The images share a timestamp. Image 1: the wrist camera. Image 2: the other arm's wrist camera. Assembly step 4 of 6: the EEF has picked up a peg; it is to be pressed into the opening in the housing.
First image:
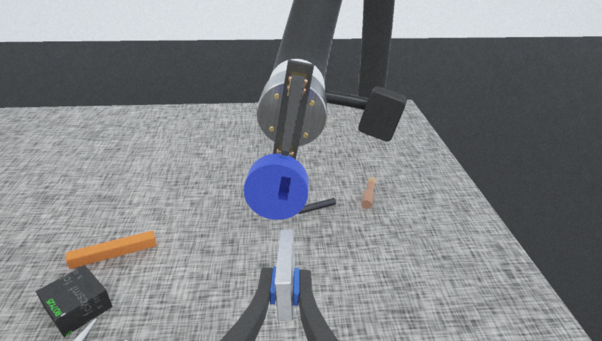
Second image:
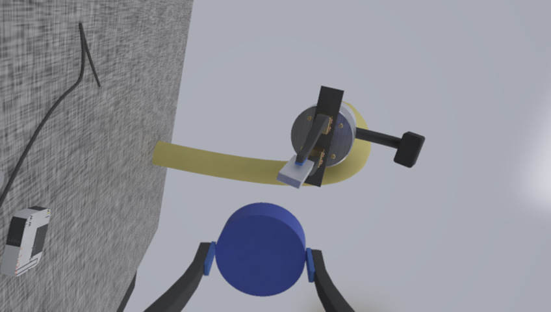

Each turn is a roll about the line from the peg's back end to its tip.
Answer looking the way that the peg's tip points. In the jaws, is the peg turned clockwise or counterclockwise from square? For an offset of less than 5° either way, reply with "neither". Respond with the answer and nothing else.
Counterclockwise
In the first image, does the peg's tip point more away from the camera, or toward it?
Away
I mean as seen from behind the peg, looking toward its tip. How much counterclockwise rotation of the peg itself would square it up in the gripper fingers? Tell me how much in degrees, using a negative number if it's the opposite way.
-7
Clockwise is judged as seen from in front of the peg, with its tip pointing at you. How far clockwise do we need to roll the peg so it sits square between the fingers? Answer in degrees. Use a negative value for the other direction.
-7
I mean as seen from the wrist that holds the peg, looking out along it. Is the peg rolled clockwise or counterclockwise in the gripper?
Counterclockwise
